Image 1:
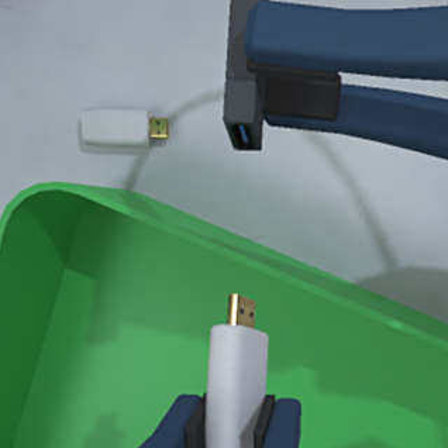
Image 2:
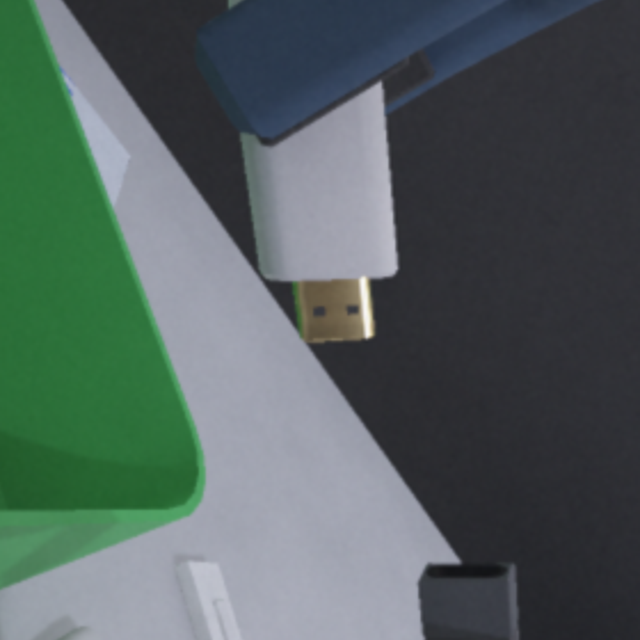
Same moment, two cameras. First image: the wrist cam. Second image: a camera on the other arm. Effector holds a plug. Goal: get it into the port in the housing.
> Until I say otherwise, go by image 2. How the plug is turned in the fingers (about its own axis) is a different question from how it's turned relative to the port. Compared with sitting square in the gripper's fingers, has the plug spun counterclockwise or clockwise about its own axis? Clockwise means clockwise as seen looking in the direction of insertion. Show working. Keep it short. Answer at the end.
Across its tip, its midline runs from [300, 340] to [374, 336]
Square in the fingers, that would run from [302, 338] to [373, 339]
So it's rolled about 24° counterclockwise
Answer: Counterclockwise
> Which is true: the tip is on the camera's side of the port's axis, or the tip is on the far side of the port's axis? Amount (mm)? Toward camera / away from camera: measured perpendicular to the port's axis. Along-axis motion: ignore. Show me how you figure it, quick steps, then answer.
Image 2: tip at [338, 338], port at [467, 571]
Image 1: tip at [242, 297], port at [243, 137]
Let g be the gap along the axis, d the offset away from image 2's camera, and s the offset to the right in image 2
s ≈ -12.5 mm
In image 2 it looks 27.8 mm out along the axis: 0.91 g + 0.41 d + 0.02 s = 27.8
In image 1 it looks 1.8 mm across the axis (right is positive): -0.91 d - 0.42 s = 1.8
Solving: g = 29.1 mm, d = 3.8 mm
Answer: 3.8 mm to the far side
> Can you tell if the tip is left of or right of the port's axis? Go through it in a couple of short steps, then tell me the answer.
Tip at [338, 338], port at [467, 571]
Gap along the axis ≈ 29.2 mm
Pushed straight in, it lands at [365, 568]
Its miss has a component of 100.5 px left
Scale that way ≈ 8.02 px/mm
Offset = 100.5 / 8.02 = 12.5 mm
Answer: Left
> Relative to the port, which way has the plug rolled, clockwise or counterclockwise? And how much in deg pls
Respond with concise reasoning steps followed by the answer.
Across its tip, its midline runs from [300, 340] to [374, 336]
Matched to the port, that would run from [302, 338] to [373, 339]
So it's rolled about 24° counterclockwise
Answer: 24° counterclockwise
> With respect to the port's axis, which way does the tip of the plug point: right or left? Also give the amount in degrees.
0°
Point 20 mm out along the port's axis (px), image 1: [237, 235]
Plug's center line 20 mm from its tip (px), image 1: [237, 392]
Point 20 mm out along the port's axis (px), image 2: [456, 418]
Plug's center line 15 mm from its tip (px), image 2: [322, 198]
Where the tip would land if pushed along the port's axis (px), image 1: [249, 167]
